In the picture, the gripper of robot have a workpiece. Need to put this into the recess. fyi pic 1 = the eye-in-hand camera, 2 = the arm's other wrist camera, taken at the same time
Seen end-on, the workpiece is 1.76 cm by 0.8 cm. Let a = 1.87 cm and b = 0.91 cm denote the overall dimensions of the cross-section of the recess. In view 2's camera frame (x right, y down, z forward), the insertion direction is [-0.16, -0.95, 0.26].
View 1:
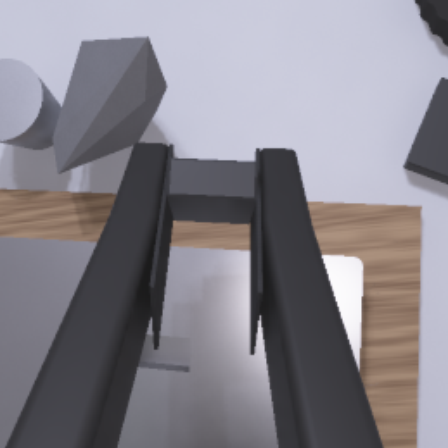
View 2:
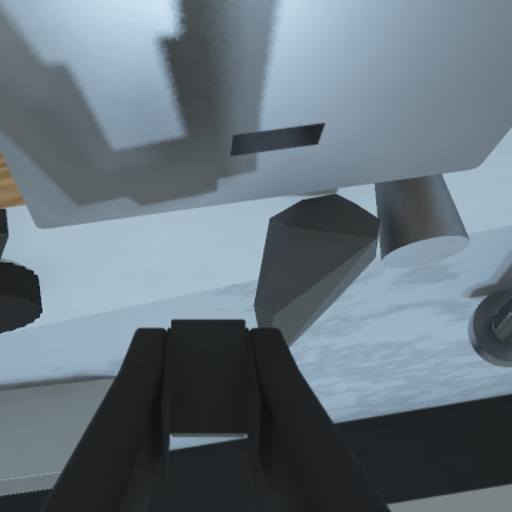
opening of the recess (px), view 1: (157, 352)
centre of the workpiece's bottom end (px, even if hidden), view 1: (212, 206)
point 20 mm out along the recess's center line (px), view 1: (137, 358)
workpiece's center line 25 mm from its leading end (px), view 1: (212, 181)
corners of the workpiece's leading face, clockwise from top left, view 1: (178, 191), (247, 194), (246, 222), (177, 219)
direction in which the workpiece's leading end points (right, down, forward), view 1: [0.03, 0.21, 0.98]
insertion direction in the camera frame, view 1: [0.19, 0.15, 0.97]
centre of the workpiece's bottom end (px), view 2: (207, 321)
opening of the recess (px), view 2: (276, 139)
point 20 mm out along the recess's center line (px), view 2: (295, 231)
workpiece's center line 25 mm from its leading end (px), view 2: (208, 426)
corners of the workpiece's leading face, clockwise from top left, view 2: (173, 318), (243, 318), (241, 324), (174, 324)
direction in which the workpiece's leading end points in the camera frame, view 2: [0.00, -0.98, 0.19]
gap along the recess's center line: 26 mm
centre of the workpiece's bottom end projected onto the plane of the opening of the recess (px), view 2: (191, 221)
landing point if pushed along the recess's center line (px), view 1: (227, 219)

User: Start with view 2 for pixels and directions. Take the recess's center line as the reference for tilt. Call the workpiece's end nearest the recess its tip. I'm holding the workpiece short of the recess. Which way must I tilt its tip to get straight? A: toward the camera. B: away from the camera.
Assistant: B

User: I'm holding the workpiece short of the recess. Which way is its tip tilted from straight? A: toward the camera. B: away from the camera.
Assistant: A

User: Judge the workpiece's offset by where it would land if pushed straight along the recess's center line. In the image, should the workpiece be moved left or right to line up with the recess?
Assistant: Right

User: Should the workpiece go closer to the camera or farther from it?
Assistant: Closer

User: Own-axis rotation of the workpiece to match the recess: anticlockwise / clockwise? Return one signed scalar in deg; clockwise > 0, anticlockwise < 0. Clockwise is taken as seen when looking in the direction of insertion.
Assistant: 1

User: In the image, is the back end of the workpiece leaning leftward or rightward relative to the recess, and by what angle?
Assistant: Leftward, 9°

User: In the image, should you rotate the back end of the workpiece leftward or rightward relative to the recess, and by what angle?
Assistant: Rightward, 9°
